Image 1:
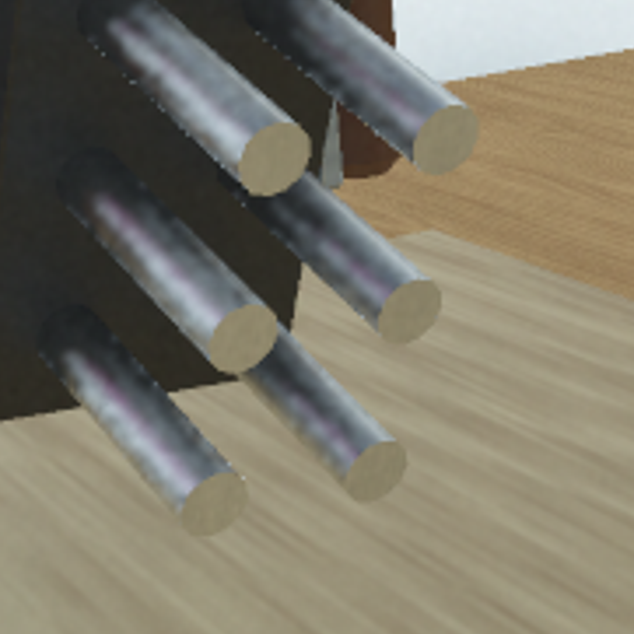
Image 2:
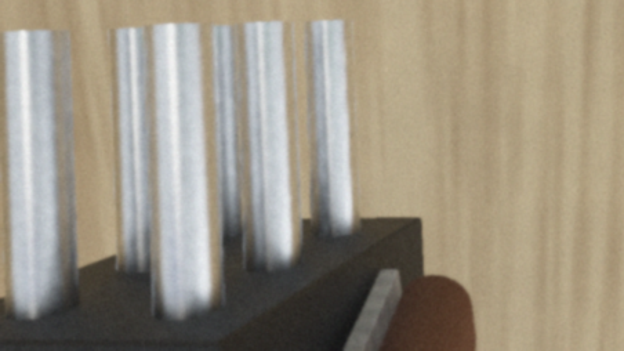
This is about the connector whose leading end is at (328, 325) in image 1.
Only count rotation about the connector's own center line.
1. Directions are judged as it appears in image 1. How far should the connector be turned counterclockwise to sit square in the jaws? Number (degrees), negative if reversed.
6
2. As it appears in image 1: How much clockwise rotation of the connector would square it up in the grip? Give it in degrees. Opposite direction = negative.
-6
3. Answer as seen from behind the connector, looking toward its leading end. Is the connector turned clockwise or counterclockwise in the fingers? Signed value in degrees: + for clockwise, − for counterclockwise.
-6
